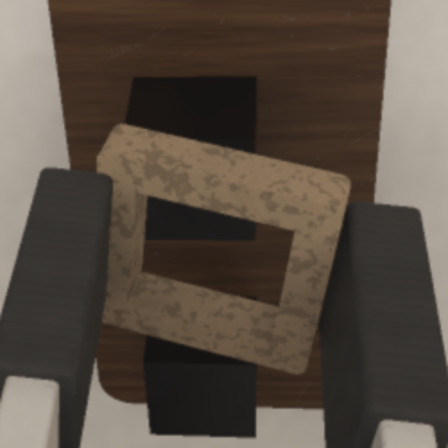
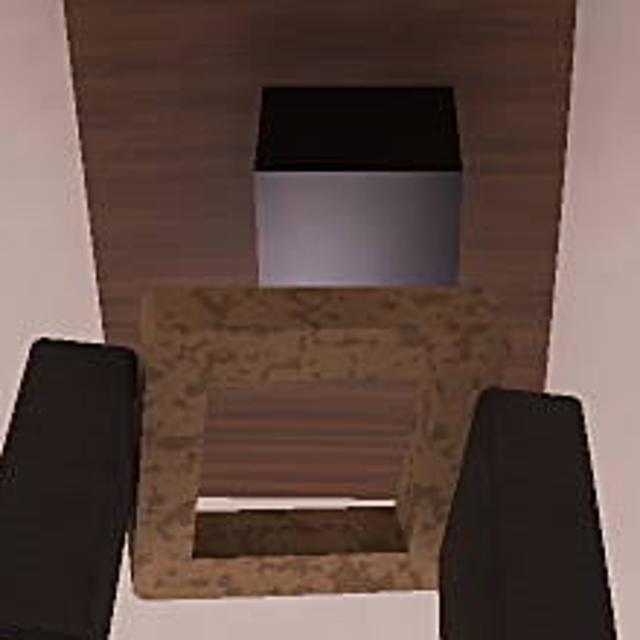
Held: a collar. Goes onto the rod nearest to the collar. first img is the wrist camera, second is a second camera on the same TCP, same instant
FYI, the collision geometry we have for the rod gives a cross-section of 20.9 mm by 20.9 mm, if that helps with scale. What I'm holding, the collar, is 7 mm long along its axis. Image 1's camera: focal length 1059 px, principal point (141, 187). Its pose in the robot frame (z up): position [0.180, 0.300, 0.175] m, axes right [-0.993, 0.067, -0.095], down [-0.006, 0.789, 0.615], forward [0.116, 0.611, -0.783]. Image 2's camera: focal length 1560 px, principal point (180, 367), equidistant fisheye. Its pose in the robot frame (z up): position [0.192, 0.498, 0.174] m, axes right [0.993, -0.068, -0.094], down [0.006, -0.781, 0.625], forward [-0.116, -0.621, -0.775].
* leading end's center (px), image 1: (218, 237)
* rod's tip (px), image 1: (190, 191)
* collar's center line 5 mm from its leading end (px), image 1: (209, 260)
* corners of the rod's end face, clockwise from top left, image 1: (121, 138), (255, 138), (255, 241), (131, 239)
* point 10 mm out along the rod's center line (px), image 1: (186, 231)
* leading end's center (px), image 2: (302, 425)
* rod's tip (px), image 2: (358, 257)
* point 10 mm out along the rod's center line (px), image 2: (358, 315)
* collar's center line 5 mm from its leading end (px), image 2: (311, 458)
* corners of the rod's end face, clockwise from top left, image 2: (253, 171), (462, 171), (455, 337), (261, 336)
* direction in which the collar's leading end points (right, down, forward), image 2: [-0.10, -0.60, 0.79]
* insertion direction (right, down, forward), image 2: [0.09, -0.63, 0.77]
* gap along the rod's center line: 19 mm
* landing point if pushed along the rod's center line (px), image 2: (308, 308)
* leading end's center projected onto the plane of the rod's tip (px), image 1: (222, 158)
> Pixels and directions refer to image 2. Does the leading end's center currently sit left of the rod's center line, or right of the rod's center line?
left
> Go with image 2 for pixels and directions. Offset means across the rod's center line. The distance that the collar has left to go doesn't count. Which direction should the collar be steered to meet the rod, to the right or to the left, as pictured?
It should be steered to the right.
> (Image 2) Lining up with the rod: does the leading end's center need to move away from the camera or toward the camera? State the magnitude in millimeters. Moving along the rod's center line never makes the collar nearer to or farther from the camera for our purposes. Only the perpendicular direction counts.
toward, 7 mm
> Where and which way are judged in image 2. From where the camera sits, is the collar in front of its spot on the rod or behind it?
behind
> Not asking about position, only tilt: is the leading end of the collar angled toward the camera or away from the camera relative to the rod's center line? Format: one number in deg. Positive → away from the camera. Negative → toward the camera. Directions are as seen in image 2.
1
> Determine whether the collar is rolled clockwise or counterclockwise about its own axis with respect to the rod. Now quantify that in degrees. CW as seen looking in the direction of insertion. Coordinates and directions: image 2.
clockwise, 8 degrees
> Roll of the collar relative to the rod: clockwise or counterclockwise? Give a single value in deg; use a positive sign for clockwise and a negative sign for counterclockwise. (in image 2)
8
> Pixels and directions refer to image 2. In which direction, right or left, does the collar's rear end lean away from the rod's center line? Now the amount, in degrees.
right, 11 degrees
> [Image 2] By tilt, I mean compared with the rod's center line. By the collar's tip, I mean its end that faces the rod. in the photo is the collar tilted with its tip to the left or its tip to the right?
left
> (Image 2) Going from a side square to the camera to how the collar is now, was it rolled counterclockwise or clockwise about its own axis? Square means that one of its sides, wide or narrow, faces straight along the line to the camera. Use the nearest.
clockwise
